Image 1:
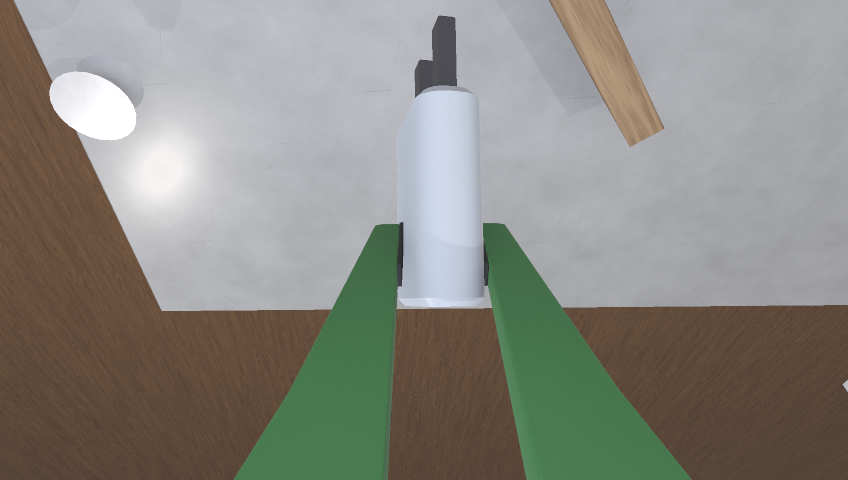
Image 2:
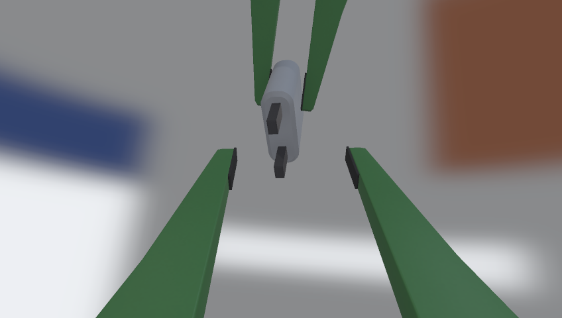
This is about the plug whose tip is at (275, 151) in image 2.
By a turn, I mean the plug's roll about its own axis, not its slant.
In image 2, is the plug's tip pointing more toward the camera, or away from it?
toward

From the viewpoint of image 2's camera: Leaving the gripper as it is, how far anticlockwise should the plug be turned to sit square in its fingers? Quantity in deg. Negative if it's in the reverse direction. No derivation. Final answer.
-11
